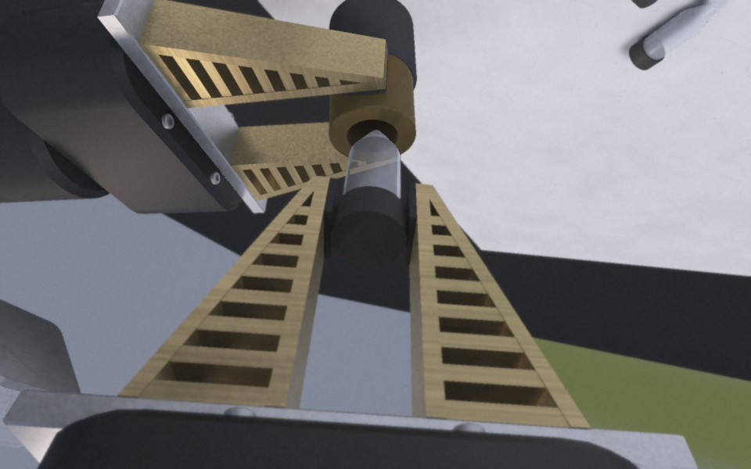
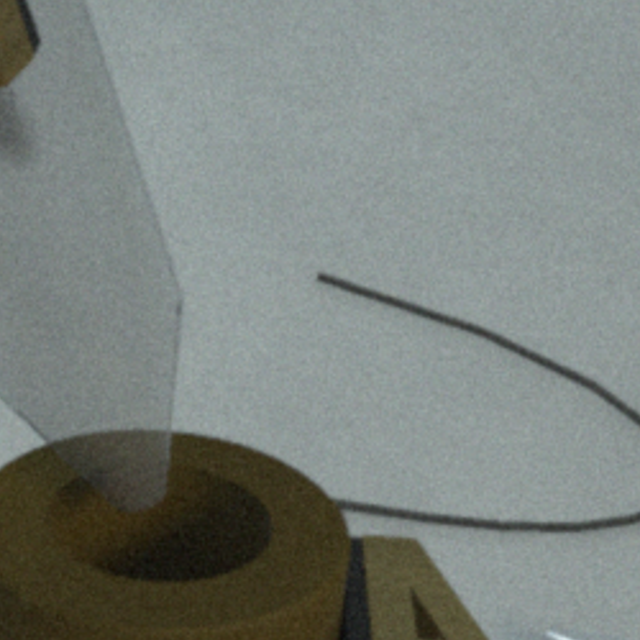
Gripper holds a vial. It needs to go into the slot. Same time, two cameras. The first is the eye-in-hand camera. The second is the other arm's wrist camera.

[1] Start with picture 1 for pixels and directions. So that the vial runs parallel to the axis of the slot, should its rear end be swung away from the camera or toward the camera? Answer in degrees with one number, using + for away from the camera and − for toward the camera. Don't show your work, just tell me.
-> 21
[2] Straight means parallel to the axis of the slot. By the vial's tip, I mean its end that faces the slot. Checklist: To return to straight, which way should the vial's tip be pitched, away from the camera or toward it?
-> The tip should be pitched 21° toward the camera.
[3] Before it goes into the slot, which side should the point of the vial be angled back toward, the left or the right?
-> It should be angled back toward the left.
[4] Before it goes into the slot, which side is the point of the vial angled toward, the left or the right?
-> It's angled toward the right.
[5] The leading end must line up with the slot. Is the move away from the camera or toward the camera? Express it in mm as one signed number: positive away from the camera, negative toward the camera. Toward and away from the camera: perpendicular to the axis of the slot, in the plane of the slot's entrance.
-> 1.9
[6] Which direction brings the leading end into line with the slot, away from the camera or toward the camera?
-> away
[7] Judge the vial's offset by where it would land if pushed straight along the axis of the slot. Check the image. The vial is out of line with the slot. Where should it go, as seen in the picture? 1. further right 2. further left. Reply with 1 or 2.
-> 2
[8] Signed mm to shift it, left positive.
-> 1.3 mm
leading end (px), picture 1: x=376, y=135
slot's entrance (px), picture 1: x=372, y=136
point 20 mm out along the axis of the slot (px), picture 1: x=372, y=186
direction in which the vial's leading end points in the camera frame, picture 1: [0.04, -0.66, 0.75]
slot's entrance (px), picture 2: x=159, y=519
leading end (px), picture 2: x=140, y=497
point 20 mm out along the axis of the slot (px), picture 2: x=176, y=274
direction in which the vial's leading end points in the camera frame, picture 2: [0.31, 0.79, 0.53]
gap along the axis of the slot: 0.8 mm
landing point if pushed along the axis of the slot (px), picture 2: x=139, y=506
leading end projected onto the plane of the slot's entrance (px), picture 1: x=376, y=133
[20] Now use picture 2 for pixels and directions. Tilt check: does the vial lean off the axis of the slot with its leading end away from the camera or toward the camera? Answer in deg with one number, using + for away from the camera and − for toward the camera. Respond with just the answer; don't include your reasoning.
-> -1
